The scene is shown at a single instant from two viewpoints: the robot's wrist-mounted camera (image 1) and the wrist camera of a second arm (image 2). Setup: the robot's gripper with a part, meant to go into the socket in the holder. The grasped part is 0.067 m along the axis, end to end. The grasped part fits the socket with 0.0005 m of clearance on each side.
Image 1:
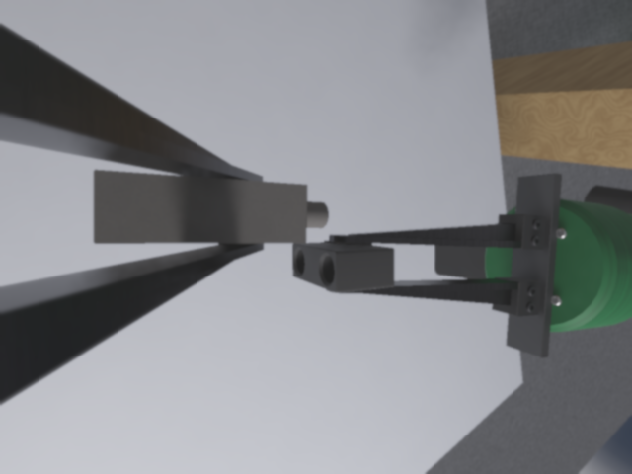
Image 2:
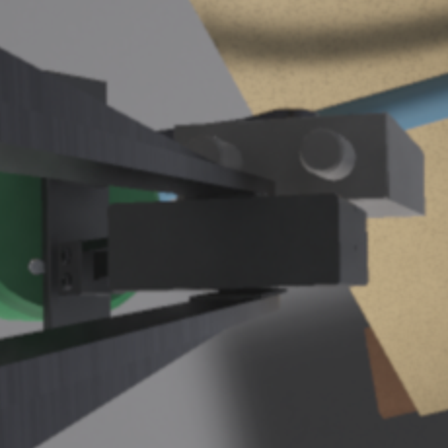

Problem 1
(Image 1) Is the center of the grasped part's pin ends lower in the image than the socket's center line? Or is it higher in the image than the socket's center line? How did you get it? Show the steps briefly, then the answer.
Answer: Tip at (309,215), socket at (311,265)
Gap along the axis ≈ 1.5 mm
Pushed straight in, it lands at (313,215)
Its miss has a component of 50.0 px up in the image
Scale that way ≈ 2.67 px/mm
Offset = 50.0 / 2.67 = 18.7 mm
Final answer: higher
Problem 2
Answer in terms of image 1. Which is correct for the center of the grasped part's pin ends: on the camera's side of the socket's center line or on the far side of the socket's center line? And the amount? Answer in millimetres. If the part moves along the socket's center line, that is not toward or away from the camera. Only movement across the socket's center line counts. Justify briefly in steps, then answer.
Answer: Image 1: tip at (309,215), socket at (311,265)
Image 2: tip at (260,154), socket at (268,251)
Let g be the gap along the axis, d the offset away from image 1's camera, and s the offset downward in image 1
s ≈ -18.7 mm
In image 1 it looks -0.6 mm out along the axis: 0.91 g + 0.42 d + 0.03 s = -0.6
In image 2 it looks -4.5 mm out along the axis: 0.31 g + 0.94 d + 0.1 s = -4.5
Solving: g = 1.5 mm, d = -3.3 mm
Final answer: camera's side, 3.3 mm
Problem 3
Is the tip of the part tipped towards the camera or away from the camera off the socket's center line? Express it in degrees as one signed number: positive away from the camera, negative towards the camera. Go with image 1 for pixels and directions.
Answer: -1
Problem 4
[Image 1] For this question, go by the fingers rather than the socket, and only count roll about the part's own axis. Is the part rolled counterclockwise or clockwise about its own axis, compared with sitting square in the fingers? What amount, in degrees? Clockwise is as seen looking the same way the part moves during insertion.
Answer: counterclockwise, 1 degree
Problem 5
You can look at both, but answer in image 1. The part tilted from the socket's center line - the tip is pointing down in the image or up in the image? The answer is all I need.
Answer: down
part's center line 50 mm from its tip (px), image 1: (163,210)
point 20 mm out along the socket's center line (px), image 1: (260,269)
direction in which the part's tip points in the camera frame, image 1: [0.91, 0.01, 0.42]
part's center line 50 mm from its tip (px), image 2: (328,181)
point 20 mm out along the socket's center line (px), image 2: (297,255)
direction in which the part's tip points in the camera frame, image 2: [-0.18, 0.02, -0.98]
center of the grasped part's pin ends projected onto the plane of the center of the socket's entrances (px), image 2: (257,152)
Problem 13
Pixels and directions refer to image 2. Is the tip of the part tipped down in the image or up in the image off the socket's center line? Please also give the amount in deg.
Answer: down, 3 degrees
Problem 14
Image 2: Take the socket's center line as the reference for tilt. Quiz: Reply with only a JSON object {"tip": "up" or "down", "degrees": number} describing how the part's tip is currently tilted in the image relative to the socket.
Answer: {"tip": "down", "degrees": 3}
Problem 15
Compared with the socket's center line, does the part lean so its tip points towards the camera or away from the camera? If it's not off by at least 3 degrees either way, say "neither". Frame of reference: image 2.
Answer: neither
